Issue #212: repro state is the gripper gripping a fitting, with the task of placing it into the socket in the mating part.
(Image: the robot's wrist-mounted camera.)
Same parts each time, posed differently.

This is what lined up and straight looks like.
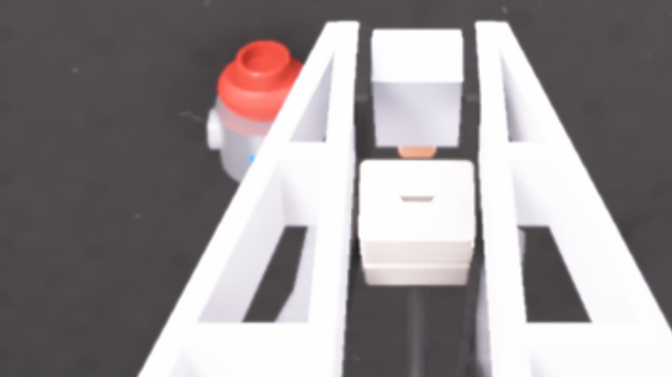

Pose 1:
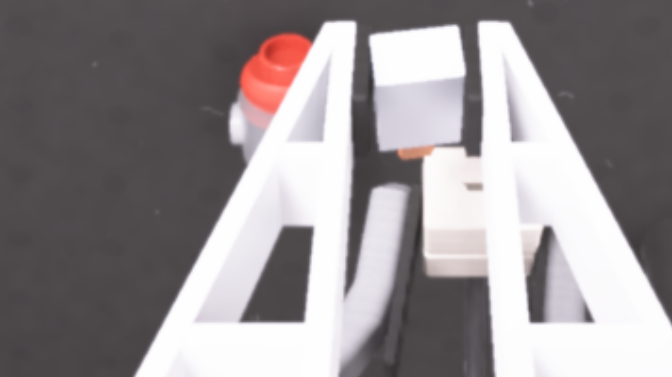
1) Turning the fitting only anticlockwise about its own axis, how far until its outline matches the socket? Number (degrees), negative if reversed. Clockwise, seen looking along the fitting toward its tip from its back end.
-7
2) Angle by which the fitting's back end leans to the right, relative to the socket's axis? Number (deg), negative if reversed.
0
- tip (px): (416, 155)
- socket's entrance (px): (483, 186)
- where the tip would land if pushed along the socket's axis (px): (416, 183)
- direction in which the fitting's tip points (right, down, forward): [0.00, 0.58, 0.81]

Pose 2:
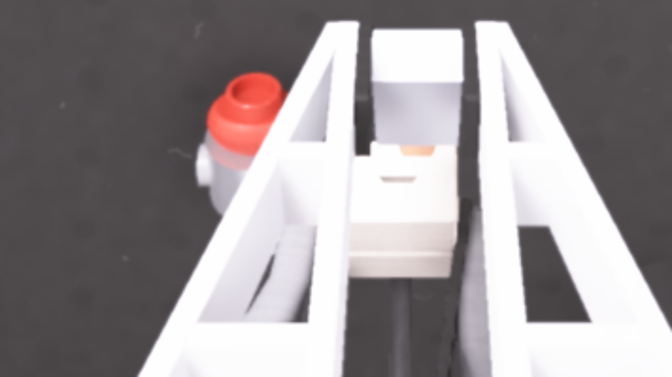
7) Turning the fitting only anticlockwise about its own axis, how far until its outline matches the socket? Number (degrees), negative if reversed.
0
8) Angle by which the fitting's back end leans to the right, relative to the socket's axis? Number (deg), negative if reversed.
0
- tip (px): (417, 154)
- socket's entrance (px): (398, 179)
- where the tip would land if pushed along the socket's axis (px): (417, 181)
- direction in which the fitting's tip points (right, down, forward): [0.00, 0.58, 0.81]

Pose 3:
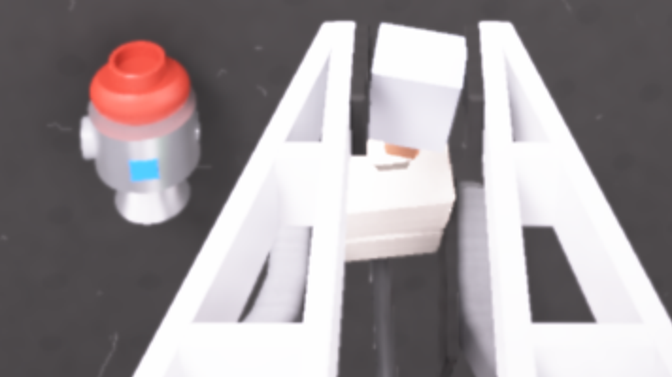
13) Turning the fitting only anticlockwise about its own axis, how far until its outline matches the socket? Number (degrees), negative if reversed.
+16
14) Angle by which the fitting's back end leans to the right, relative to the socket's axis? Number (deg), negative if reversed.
0
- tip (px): (400, 155)
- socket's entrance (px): (392, 166)
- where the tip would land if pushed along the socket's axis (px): (395, 181)
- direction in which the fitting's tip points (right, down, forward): [-0.09, 0.58, 0.81]

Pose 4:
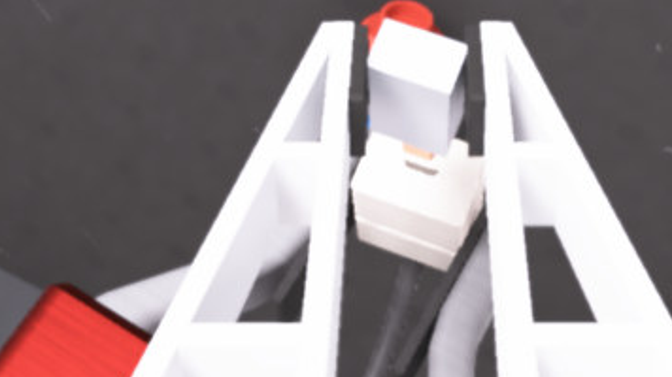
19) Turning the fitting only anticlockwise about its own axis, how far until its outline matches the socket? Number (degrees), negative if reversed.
0
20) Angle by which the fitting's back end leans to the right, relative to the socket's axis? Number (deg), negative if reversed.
0
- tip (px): (417, 154)
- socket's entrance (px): (420, 168)
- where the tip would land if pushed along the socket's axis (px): (417, 175)
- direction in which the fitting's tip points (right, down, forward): [0.00, 0.58, 0.81]

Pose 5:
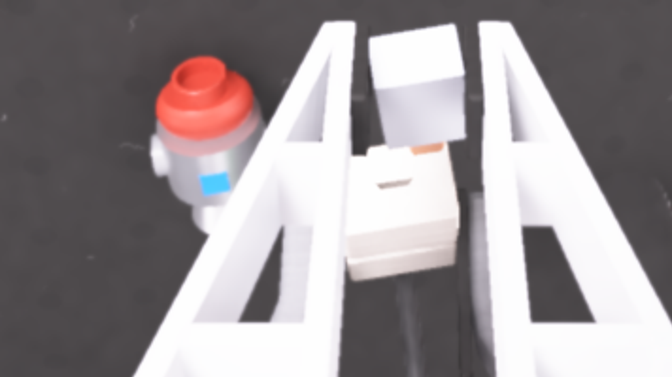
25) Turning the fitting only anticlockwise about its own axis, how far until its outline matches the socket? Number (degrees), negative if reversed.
0
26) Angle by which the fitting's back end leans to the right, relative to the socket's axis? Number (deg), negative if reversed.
-2
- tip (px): (427, 151)
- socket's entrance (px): (394, 183)
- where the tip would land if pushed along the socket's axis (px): (428, 175)
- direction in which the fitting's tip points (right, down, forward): [0.06, 0.57, 0.82]

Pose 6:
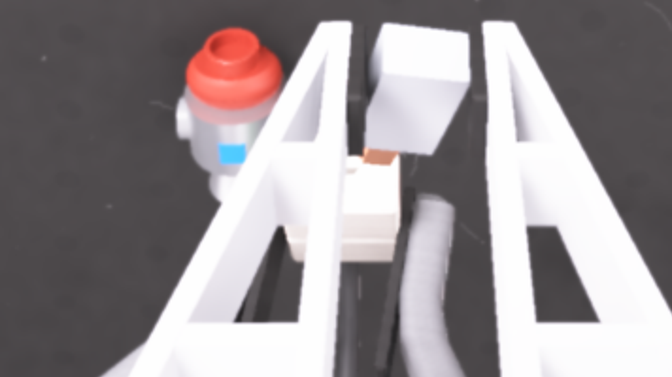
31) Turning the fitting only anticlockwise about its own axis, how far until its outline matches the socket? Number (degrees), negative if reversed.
0
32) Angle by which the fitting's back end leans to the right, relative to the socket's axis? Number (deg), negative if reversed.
+14
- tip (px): (375, 163)
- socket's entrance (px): (340, 171)
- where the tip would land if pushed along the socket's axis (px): (377, 192)
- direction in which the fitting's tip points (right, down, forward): [-0.23, 0.62, 0.75]

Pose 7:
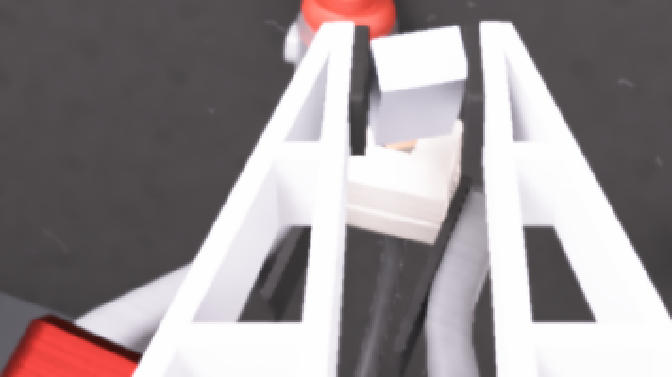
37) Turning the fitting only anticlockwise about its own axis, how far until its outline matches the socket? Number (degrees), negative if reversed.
-25
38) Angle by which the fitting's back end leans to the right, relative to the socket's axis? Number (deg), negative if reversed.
+5
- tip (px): (402, 145)
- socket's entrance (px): (396, 146)
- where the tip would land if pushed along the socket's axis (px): (402, 153)
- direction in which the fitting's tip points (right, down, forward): [-0.08, 0.53, 0.84]
